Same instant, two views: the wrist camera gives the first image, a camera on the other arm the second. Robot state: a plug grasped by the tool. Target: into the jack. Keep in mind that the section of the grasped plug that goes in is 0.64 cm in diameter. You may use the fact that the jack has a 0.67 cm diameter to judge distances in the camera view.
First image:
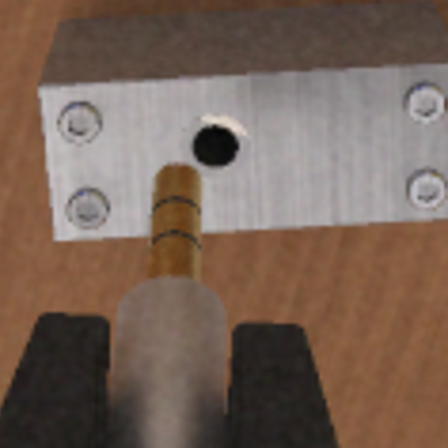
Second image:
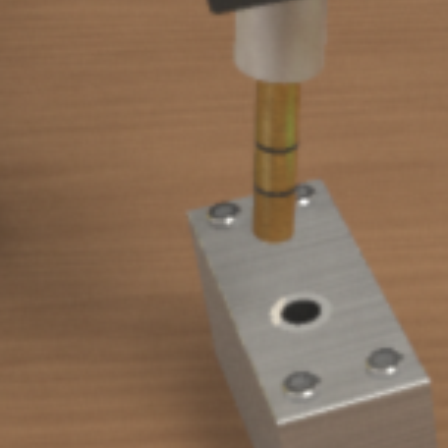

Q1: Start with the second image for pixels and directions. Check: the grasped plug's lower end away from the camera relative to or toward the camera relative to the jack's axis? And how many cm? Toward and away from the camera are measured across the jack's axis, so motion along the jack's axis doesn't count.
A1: toward, 0.51 cm
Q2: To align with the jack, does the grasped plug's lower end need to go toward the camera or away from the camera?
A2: away
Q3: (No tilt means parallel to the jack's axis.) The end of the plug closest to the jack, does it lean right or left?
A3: It leans left.
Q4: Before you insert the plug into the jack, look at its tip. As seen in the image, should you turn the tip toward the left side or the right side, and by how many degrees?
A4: The right side, 10 degrees
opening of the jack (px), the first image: (215, 146)
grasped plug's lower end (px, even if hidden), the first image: (178, 179)
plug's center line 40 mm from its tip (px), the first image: (168, 377)
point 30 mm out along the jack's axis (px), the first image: (215, 234)
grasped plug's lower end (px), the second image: (273, 236)
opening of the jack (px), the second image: (301, 312)
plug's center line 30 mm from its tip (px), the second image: (279, 61)
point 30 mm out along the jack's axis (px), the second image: (275, 156)
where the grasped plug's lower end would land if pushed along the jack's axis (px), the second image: (289, 334)
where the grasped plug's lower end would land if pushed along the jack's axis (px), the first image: (181, 127)
